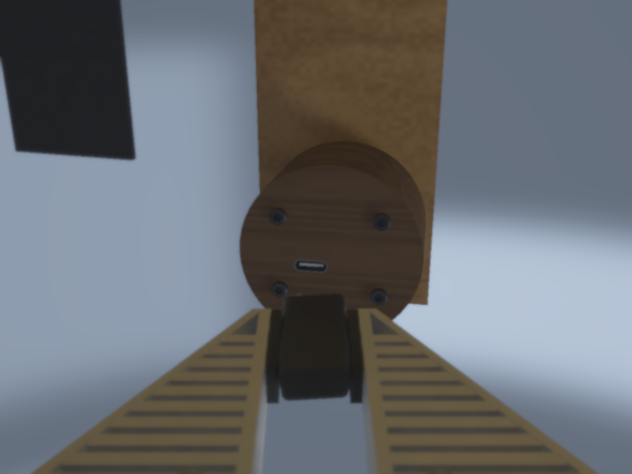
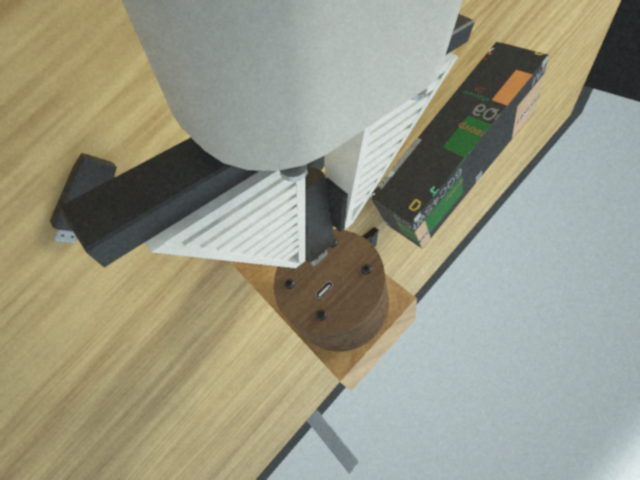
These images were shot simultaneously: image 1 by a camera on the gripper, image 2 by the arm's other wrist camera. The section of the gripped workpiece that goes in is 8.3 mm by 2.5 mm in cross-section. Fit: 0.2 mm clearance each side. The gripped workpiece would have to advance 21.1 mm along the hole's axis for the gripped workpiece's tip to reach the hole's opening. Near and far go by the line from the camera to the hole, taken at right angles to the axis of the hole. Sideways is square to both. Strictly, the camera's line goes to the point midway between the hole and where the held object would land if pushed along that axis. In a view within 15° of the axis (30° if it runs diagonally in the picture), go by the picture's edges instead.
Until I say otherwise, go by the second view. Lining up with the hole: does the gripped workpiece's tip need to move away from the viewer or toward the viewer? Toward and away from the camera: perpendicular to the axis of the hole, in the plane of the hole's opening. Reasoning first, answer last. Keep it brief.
The second view: tip at [319, 258], hole at [324, 289]
The first view: tip at [314, 295], hole at [310, 265]
Let g be the gap along the axis, d the offset away from the second view's camera, and s the offset to the right in the second view
s ≈ 4.2 mm
In the second view it looks 11.4 mm out along the axis: 0.43 g + 0.9 d - 0.03 s = 11.4
In the first view it looks 6.1 mm out along the axis: 0.42 g - 0.91 d - 0.09 s = 6.1
Solving: g = 21.2 mm, d = 2.7 mm
=> toward

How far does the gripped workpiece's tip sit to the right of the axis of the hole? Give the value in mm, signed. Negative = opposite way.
4.2

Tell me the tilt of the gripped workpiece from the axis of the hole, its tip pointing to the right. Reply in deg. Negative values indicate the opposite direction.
-9

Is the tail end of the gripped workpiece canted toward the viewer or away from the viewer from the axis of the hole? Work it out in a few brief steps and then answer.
If it were straight, the gripped workpiece would be seen about 31° from end-on
It's seen about 36° from end-on
Its tail end leans 36 - 31 = 5° away from the viewer, so its tip points toward the viewer
=> away
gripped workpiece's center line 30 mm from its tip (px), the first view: [314, 357]
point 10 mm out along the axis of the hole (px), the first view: [303, 280]
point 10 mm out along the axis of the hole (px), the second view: [318, 280]
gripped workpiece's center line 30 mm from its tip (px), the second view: [308, 204]
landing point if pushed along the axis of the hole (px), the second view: [330, 280]
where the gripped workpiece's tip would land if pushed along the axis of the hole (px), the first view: [328, 263]
